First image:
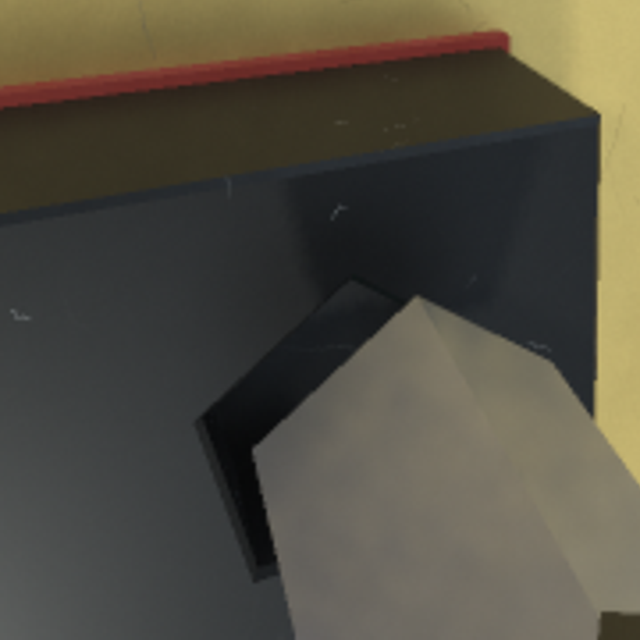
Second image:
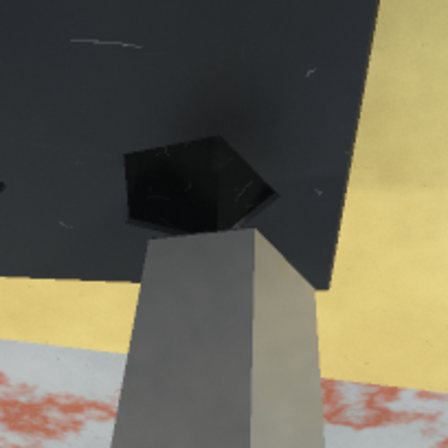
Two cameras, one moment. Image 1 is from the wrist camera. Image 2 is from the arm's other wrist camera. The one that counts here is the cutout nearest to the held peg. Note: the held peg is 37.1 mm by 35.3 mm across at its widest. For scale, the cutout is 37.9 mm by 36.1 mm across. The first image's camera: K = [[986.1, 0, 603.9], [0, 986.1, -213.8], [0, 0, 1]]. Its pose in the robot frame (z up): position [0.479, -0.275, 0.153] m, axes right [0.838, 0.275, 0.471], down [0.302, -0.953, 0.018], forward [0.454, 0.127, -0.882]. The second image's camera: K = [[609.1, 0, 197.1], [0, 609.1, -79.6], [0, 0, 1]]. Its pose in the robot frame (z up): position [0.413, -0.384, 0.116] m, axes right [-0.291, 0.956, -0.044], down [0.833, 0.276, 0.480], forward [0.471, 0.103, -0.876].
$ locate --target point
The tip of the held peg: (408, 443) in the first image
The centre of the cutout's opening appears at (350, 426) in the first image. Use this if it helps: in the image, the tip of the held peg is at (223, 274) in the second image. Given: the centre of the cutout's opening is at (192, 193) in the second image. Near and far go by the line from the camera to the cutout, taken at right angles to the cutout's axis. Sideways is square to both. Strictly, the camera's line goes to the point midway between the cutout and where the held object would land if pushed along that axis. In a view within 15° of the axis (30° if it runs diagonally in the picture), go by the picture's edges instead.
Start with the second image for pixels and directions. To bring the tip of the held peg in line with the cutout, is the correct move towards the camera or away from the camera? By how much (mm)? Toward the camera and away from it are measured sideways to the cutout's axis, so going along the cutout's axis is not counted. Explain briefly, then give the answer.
The second image: leading end at (223, 274), cutout at (192, 193)
The first image: leading end at (408, 443), cutout at (350, 426)
Let g be the gap along the axis, d the offset away from the second image's camera, and s the offset to the right in the second image
s ≈ 7.8 mm
In the second image it looks 15.7 mm out along the axis: 0.8 g + 0.6 d - 0.02 s = 15.7
In the first image it looks 5.2 mm across the axis (right is positive): 0.93 d + 0.37 s = 5.2
Solving: g = 18.0 mm, d = 2.5 mm
Answer: Towards, 2.5 mm
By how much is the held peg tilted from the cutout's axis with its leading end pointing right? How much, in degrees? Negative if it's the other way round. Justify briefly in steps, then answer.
Leading end at (223, 274)
20 mm back along its center line: (216, 378)
If it were straight, that would be at (222, 379)
The difference has a component of 6.3 px left
At about 5.31 px/mm, that's 6.3 / 5.31 = 1.2 mm
Its rear end leans asin(1.2 / 20) = 3° that way, so its leading end points right
Answer: 3
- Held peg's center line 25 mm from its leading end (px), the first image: (481, 609)
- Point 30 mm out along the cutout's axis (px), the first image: (416, 586)
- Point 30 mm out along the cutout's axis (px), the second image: (184, 324)
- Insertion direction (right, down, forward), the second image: [0.04, -0.48, 0.88]
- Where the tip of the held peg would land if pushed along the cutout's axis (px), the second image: (224, 201)
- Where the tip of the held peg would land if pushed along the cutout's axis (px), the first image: (370, 365)
